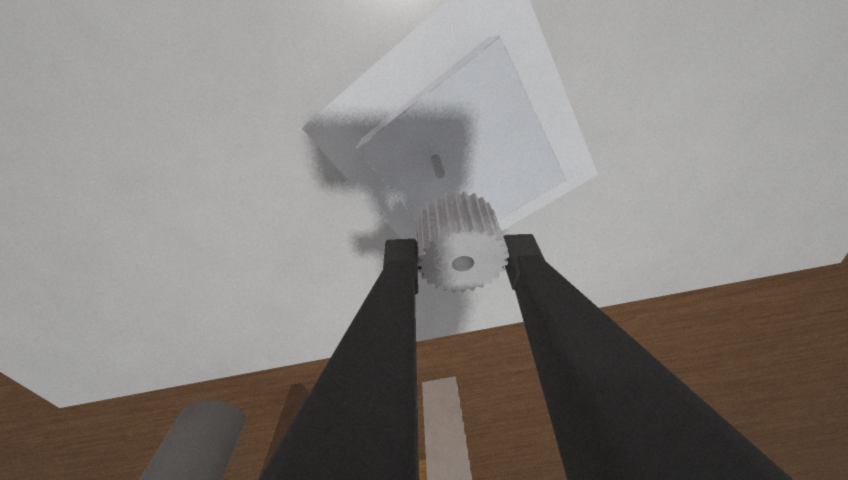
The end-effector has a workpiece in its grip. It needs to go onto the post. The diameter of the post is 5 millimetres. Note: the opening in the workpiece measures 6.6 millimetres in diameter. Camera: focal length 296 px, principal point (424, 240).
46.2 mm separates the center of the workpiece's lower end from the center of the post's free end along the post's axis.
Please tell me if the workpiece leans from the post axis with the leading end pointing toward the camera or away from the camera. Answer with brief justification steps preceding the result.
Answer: If it were straight, the workpiece would be seen about 30° from end-on
It's seen about 40° from end-on
Its tail end leans 40 - 30 = 10° away from the camera, so its leading end points toward the camera
So: Toward
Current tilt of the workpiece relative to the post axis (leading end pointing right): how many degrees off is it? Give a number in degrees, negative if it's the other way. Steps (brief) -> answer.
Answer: Leading end at (455, 224)
10 mm back along its center line: (459, 244)
If it were straight, that would be at (460, 240)
The difference has a component of 2.2 px left
At about 3.22 px/mm, that's 2.2 / 3.22 = 0.7 mm
Its tail end leans asin(0.7 / 10) = 4° that way, so its leading end points right
So: 4
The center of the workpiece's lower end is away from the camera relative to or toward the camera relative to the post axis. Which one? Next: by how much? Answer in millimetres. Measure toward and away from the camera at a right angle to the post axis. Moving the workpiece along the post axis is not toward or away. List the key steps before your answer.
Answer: Leading end at (455, 224), post at (439, 173)
Gap along the axis ≈ 46.2 mm
Pushed straight on, it lands at (441, 177)
Its miss has a component of 4.0 px away from the camera
Scale that way ≈ 2.03 px/mm
Offset = 4.0 / 2.03 = 2.0 mm
So: Away, 2.0 mm
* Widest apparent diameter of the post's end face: 11 px
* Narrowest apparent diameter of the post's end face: 10 px
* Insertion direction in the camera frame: [-0.05, -0.53, 0.85]
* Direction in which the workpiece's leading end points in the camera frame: [-0.04, -0.67, 0.74]
